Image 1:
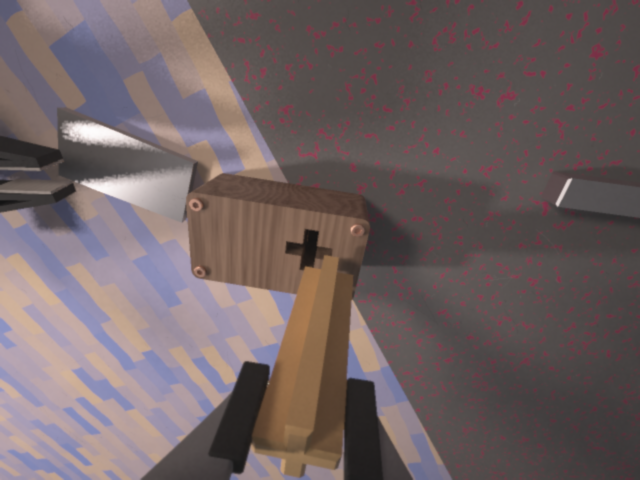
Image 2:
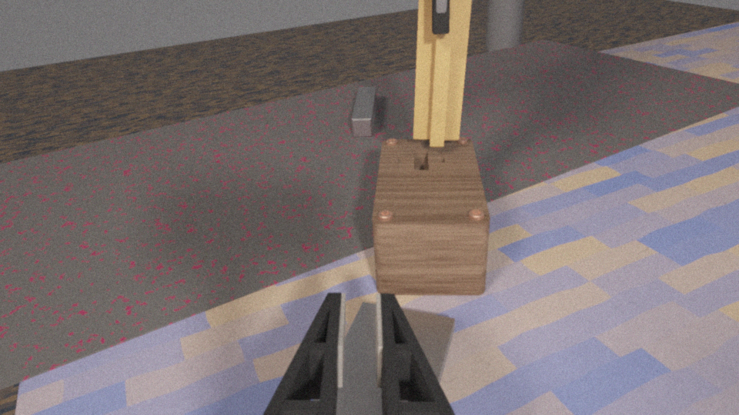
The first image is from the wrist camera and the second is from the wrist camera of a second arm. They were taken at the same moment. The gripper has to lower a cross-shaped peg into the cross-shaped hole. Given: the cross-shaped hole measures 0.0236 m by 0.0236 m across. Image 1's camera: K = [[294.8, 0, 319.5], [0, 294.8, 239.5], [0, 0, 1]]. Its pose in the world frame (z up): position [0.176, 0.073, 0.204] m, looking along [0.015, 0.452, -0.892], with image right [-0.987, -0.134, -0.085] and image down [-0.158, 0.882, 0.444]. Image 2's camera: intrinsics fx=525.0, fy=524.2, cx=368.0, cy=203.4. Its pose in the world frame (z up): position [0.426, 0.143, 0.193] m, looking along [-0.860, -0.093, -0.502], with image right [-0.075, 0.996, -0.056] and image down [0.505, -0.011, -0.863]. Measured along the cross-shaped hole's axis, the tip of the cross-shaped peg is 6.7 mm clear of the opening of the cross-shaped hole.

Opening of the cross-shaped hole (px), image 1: [309, 251]
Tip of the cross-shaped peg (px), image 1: [328, 274]
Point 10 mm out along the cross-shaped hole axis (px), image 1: [306, 261]
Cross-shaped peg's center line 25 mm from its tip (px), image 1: [321, 310]
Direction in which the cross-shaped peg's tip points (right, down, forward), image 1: [0.13, -0.48, 0.87]
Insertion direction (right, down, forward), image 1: [0.08, -0.44, 0.89]
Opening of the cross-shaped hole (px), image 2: [421, 159]
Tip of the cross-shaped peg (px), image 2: [435, 138]
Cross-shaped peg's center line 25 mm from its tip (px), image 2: [438, 92]
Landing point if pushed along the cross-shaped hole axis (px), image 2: [435, 150]
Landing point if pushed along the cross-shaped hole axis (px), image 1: [329, 267]
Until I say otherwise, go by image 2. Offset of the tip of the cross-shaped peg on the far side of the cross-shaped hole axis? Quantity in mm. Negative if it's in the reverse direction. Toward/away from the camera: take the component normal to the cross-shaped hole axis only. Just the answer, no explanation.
+11.5
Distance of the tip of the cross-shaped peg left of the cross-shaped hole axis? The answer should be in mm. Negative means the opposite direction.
-7.4
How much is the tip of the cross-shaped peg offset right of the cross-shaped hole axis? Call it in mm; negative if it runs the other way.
+7.4
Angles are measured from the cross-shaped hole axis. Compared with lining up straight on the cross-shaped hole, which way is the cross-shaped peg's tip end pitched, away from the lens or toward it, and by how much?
Away from the lens, 2.4°
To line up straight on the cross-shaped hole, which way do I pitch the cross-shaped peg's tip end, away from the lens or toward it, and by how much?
Toward the lens, 2.4°
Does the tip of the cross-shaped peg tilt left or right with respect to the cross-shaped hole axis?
Left
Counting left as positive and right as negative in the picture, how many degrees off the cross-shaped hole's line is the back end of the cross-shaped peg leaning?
-2.9°
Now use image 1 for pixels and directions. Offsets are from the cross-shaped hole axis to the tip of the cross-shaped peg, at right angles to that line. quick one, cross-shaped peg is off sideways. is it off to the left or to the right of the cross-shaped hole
to the right
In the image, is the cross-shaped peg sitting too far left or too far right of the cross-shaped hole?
Right
